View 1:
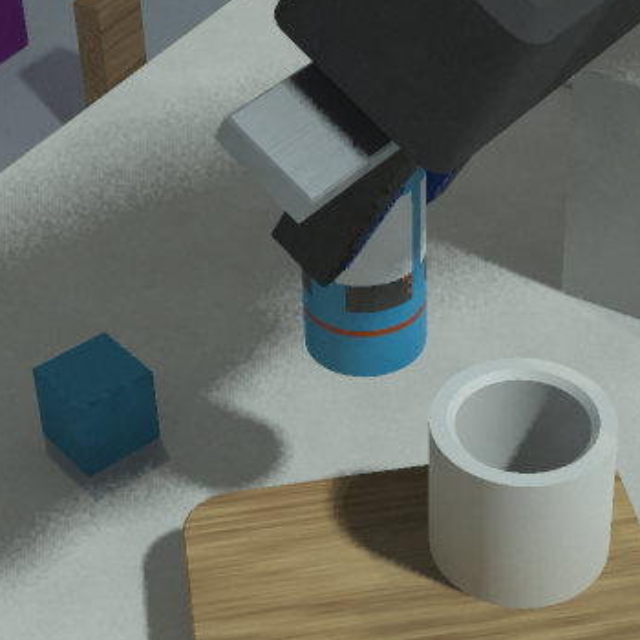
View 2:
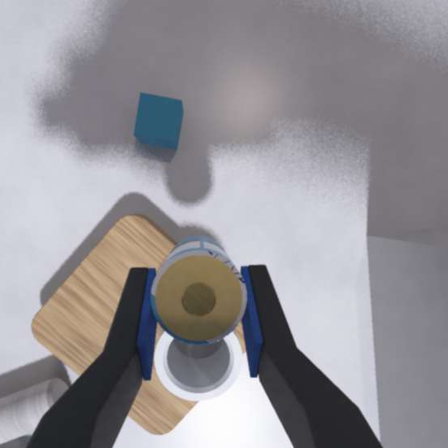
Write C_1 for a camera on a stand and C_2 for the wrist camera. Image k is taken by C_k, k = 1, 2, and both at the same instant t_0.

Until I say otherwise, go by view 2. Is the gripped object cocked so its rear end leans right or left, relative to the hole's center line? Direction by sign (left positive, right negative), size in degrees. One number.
0

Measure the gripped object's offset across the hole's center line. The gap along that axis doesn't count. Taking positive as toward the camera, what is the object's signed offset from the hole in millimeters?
+40.3 mm

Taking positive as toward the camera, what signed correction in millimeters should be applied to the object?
-40.3 mm
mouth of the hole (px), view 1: (523, 419)
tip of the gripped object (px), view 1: (365, 338)
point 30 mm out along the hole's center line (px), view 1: (527, 300)
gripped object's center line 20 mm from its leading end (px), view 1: (363, 262)
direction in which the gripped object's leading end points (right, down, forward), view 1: [0.02, 0.86, 0.52]
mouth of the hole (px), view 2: (198, 359)
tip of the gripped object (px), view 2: (198, 267)
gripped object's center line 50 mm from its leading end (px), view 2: (198, 298)
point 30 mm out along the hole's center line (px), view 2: (198, 398)
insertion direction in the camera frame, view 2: [-0.01, -0.09, 1.00]
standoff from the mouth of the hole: 1.1 mm
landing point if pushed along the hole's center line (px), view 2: (198, 266)
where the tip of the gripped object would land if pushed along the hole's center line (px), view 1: (365, 342)

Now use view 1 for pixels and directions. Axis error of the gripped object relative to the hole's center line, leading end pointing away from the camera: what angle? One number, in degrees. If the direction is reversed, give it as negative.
0
